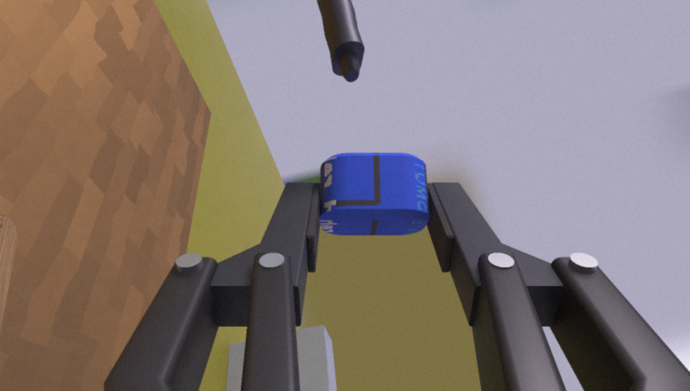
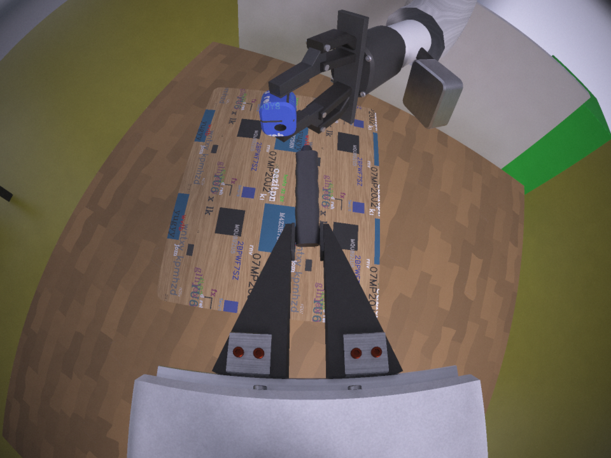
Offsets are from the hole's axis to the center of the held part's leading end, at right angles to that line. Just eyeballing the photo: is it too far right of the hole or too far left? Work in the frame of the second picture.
It's too far right.

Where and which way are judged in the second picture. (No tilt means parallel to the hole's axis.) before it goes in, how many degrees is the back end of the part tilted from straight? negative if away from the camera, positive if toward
-11°
